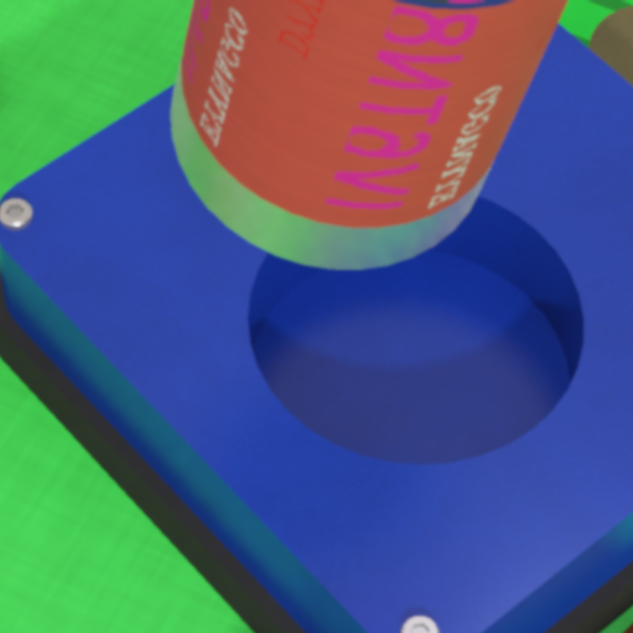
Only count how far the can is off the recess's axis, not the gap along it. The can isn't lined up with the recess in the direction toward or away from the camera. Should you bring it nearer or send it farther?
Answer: Farther
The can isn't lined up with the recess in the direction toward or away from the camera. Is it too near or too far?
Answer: Too near
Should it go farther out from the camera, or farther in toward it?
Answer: Farther out from the camera, 2 mm.
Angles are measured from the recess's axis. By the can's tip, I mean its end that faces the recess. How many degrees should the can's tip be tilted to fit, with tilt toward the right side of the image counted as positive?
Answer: 9°
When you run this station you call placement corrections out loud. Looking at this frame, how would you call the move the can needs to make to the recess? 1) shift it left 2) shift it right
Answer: 2
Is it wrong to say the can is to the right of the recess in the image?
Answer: Yes
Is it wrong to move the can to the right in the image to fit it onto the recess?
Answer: No
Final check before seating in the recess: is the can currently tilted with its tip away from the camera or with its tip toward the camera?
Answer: It is tilted with its tip 4° away from the camera.
